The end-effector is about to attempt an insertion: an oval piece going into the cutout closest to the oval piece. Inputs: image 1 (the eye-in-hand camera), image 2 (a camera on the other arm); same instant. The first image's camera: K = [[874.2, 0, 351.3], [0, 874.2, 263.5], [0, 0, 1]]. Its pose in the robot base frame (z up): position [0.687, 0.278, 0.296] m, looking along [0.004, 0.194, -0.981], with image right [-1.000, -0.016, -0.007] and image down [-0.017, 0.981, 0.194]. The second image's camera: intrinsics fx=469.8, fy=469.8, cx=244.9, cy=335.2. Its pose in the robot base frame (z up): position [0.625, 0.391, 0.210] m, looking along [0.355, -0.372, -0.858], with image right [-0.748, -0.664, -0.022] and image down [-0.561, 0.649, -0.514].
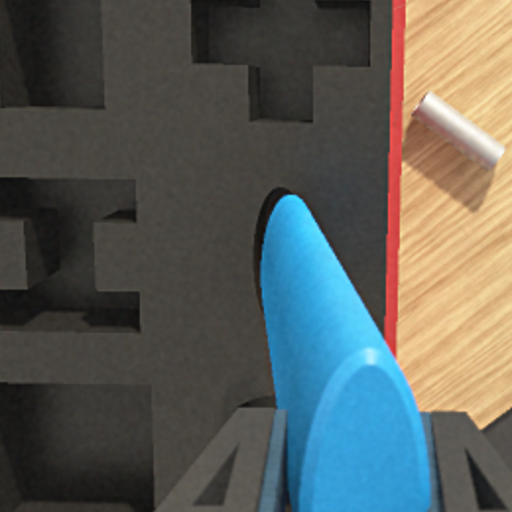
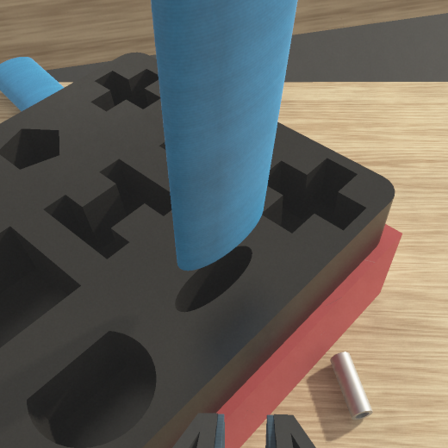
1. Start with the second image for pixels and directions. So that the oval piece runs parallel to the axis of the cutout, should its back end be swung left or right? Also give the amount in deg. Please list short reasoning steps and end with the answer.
Leading end at [221, 235]
50 mm back along its center line: [228, 97]
If it were straight, that would be at [207, 82]
The difference has a component of 18.6 px right
At about 4.43 px/mm, that's 18.6 / 4.43 = 4.2 mm
Its back end leans asin(4.2 / 50) = 5° that way, so its leading end points left
Final answer: 5° left
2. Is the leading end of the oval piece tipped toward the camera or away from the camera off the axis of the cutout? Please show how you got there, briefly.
Leading end at [221, 235]
50 mm back along its center line: [228, 97]
If it were straight, that would be at [207, 82]
The difference has a component of 14.7 px toward the camera
At about 2.61 px/mm, that's 14.7 / 2.61 = 5.6 mm
Its back end leans asin(5.6 / 50) = 6° that way, so its leading end points away from the camera
Final answer: Away
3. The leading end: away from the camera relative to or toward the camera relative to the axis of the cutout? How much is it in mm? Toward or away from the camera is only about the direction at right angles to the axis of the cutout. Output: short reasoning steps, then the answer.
The second image: leading end at [221, 235], cutout at [214, 277]
The first image: leading end at [290, 274], cutout at [280, 260]
Let g be the gap along the axis, d the offset away from the second image's camera, and s the offset to the right in the second image
s ≈ 3.9 mm
In the second image it looks 13.1 mm out along the axis: 0.62 g + 0.78 d - 0.01 s = 13.1
In the first image it looks 3.4 mm across the axis (right is positive): -0.95 d + 0.31 s = 3.4
Solving: g = 24.1 mm, d = -2.3 mm
Final answer: 2.3 mm toward
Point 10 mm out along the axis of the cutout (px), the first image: [277, 267]
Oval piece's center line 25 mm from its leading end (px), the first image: [298, 301]
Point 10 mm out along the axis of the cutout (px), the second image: [212, 259]
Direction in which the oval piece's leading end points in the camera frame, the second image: [-0.07, 0.42, 0.90]
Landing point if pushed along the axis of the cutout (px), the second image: [226, 281]
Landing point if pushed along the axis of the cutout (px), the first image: [297, 255]
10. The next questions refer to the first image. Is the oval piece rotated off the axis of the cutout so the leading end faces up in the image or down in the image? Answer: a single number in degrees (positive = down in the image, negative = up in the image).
-1
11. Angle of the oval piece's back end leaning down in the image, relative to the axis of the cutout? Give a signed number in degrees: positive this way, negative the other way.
1
